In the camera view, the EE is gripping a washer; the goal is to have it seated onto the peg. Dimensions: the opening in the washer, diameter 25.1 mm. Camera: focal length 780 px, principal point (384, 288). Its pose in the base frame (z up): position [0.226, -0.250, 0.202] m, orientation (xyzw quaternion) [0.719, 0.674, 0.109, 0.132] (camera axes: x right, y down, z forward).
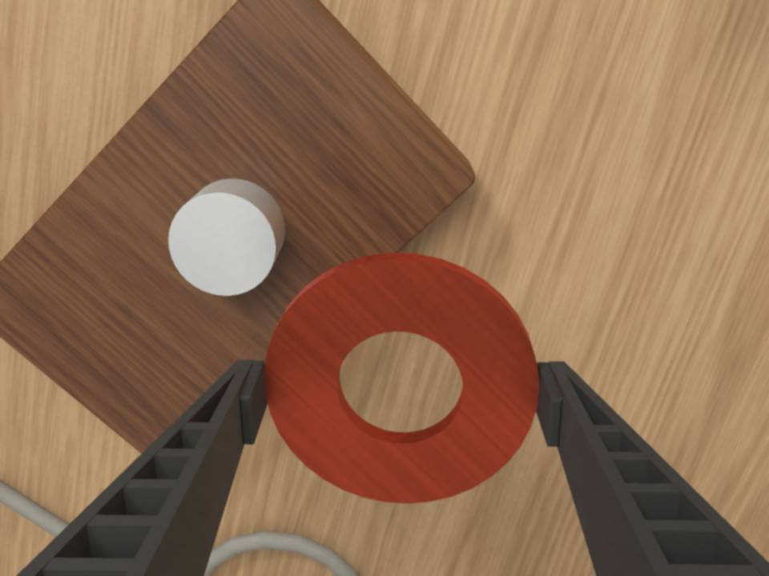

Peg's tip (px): (222, 245)
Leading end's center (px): (401, 378)
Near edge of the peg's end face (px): (235, 195)
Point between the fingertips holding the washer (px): (400, 383)
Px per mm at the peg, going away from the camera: 4.1
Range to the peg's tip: 18.2 cm
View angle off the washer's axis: 28 degrees
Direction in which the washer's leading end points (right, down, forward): [0.08, -0.36, 0.93]
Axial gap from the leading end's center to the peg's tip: 27 mm
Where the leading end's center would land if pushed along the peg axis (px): (401, 327)

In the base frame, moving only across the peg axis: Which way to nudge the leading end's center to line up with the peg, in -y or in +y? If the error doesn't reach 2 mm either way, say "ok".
-y

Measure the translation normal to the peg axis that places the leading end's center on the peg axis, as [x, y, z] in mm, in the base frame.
[-22.7, -39.6, 0.0]

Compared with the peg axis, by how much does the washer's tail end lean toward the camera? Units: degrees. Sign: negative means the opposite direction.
-3

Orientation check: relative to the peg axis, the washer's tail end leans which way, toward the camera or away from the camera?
Away

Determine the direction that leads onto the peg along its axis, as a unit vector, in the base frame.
[0.00, 0.00, -1.00]

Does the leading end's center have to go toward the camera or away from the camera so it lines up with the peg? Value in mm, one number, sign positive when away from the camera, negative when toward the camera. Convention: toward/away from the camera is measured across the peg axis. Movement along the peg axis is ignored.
-6

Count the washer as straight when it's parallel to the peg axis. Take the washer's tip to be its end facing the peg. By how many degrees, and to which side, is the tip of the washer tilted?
3° to the right

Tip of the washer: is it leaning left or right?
Right.
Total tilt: 4 degrees
